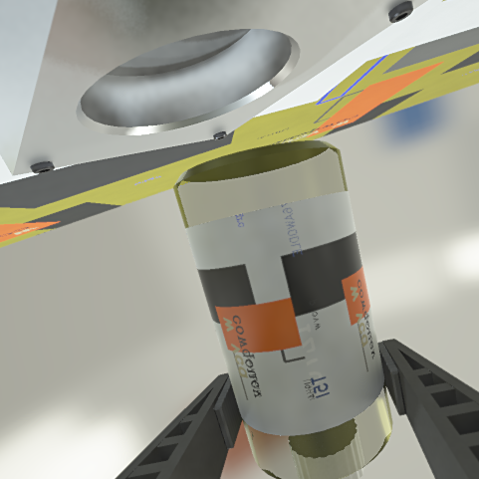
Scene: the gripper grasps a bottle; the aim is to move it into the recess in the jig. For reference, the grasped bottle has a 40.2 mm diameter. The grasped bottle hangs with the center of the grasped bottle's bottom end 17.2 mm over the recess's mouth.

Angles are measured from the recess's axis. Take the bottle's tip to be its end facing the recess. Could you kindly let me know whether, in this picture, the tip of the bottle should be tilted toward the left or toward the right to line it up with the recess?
The tip should be tilted toward the left.
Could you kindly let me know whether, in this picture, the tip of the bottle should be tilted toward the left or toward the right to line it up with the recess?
The tip should be tilted toward the left.
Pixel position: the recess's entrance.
[196, 93]
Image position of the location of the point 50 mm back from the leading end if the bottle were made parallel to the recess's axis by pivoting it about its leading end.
[322, 341]
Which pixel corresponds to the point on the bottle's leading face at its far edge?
[257, 174]
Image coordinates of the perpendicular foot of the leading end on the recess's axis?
[228, 172]
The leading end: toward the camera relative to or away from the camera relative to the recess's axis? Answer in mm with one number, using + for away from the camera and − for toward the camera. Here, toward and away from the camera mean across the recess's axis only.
3
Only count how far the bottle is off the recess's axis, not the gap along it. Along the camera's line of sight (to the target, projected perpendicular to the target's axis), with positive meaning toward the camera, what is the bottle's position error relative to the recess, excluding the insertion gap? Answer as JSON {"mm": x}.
{"mm": -3}
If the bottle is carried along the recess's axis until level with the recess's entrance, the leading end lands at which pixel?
[228, 88]
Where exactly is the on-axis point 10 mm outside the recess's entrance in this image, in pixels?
[215, 140]
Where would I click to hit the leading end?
[256, 163]
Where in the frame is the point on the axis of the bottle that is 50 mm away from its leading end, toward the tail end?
[303, 352]
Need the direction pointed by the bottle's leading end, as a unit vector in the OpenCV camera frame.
[-0.22, -0.95, -0.20]
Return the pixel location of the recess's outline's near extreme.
[171, 47]
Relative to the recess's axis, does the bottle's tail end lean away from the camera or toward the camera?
toward
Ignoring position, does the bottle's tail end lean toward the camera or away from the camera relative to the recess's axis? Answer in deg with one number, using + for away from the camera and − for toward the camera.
-4
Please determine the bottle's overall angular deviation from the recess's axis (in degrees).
8 degrees
